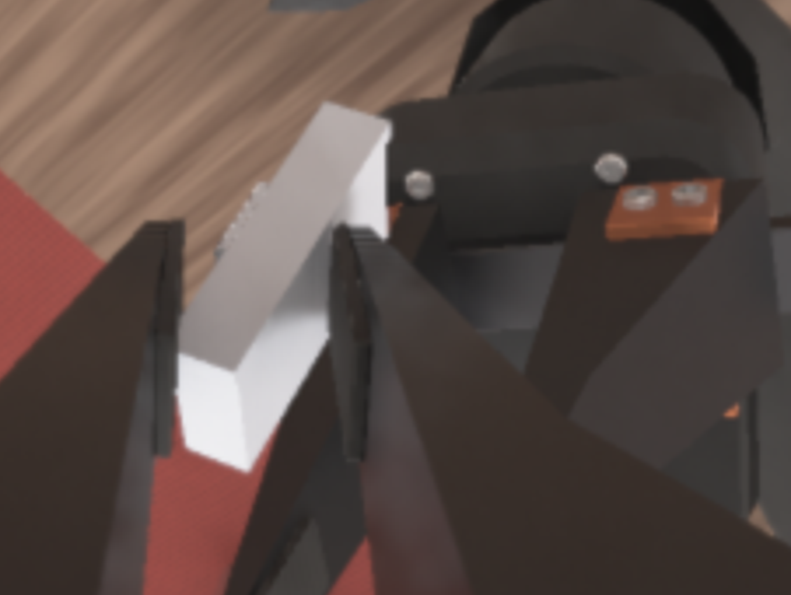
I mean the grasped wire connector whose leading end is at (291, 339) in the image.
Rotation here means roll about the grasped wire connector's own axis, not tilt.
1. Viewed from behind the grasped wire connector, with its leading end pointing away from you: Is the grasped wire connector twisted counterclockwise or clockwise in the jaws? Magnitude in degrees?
clockwise, 26.4°
